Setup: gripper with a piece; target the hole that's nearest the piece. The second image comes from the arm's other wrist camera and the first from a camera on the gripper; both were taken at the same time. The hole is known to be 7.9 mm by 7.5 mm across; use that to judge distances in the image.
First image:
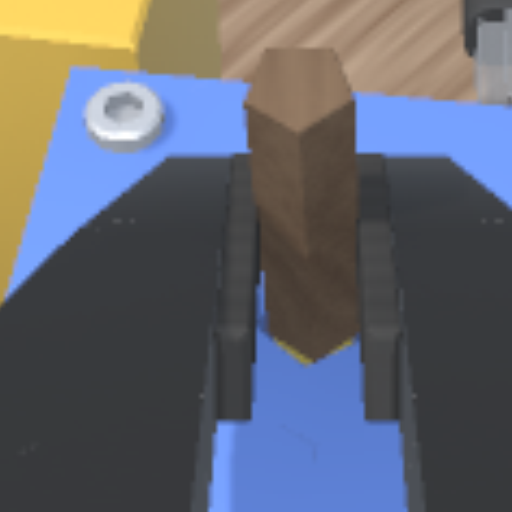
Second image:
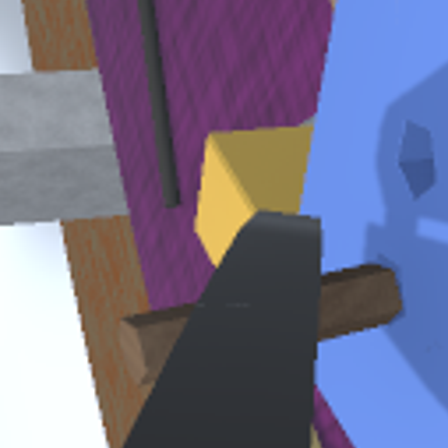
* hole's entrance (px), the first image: (312, 317)
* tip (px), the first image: (314, 320)
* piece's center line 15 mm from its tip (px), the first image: (307, 204)
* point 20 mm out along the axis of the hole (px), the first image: (312, 136)
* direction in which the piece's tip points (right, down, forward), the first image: [0.04, 0.62, 0.78]
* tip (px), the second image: (385, 291)
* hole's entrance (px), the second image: (386, 290)
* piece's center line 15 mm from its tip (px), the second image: (255, 323)
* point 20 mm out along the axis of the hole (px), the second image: (204, 316)
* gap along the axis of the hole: 0.4 mm
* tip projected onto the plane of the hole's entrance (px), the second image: (389, 291)
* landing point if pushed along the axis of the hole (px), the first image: (314, 323)
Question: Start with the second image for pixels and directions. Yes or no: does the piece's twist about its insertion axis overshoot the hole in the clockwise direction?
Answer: No
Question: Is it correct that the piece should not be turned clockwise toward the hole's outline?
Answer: No
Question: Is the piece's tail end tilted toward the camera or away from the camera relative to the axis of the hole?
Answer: toward
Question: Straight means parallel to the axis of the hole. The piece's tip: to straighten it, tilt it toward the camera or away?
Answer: Toward, by 3°.
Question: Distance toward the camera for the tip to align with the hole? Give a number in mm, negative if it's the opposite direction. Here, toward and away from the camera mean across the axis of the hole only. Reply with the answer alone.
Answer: -0.6
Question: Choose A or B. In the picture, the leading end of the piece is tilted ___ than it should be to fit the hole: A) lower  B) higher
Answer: B
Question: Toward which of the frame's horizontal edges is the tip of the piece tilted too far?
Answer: Toward the top edge
